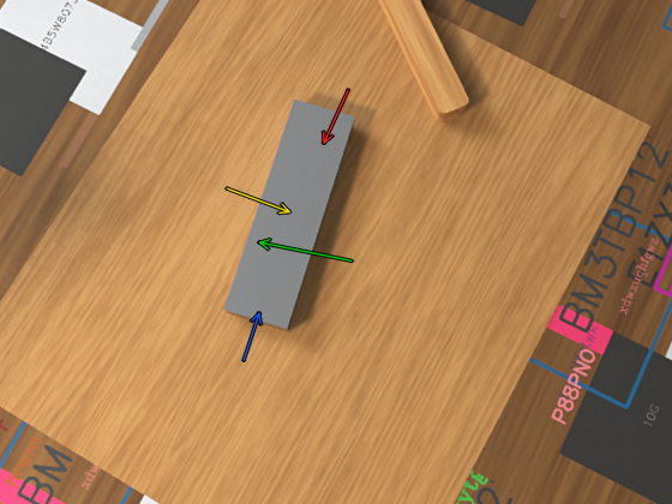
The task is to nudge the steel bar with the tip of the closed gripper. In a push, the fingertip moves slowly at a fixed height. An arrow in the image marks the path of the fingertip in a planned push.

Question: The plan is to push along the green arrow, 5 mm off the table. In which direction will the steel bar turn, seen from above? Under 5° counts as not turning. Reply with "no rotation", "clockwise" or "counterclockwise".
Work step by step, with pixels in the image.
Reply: The push goes from (351, 260) to (259, 242).
In the image, it goes mostly left.
The center of mass is at (291, 214).
The push's line passes below the center of mass.
Pushing left, below the center of mass, turns it clockwise.
Answer: clockwise
